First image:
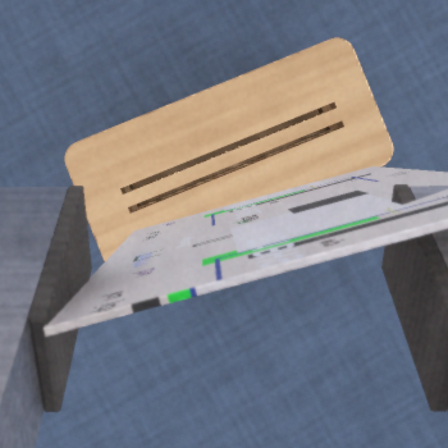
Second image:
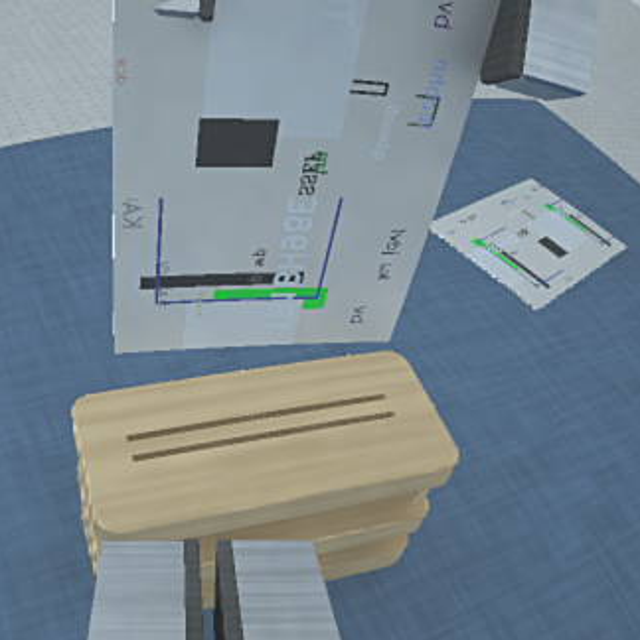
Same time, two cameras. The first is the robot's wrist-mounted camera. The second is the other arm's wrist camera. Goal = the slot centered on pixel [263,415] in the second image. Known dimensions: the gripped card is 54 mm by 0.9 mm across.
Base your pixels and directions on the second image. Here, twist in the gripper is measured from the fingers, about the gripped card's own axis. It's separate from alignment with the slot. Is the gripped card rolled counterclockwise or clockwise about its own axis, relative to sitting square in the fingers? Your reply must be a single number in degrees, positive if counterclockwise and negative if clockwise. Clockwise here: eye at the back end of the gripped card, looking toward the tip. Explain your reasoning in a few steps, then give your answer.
Across its tip, its midline runs from (122, 352) to (381, 340)
Square in the fingers, that would run from (123, 327) to (388, 364)
So it's rolled about 15° counterclockwise
Answer: 15

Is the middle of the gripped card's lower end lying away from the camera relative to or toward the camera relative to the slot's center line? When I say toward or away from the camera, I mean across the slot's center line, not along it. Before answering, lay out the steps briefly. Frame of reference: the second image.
Tip at (257, 344), slot at (263, 415)
Gap along the axis ≈ 12.2 mm
Pushed straight in, it lands at (249, 386)
Its miss has a component of 25.0 px away from the camera
Scale that way ≈ 3.73 px/mm
Offset = 25.0 / 3.73 = 6.7 mm
Answer: away

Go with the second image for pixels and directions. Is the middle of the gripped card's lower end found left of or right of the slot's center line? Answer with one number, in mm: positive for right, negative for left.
-4.0

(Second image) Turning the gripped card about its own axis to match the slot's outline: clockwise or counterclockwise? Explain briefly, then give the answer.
Across its tip, its midline runs from (122, 352) to (381, 340)
Matched to the slot, that would run from (124, 363) to (376, 329)
So it's rolled about 7° clockwise
Answer: counterclockwise

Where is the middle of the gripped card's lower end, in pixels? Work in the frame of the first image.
(253, 200)

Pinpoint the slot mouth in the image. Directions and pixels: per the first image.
(236, 167)

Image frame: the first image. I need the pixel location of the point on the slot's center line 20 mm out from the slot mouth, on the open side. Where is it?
(240, 168)

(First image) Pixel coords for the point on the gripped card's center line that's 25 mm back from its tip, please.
(263, 209)

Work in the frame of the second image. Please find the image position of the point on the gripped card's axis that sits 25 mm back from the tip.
(277, 239)

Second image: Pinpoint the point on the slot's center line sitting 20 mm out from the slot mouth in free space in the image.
(280, 343)

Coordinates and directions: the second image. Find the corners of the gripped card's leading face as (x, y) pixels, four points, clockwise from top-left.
(121, 350), (381, 339), (382, 342), (122, 353)

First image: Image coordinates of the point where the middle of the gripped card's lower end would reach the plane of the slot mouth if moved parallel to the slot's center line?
(250, 196)
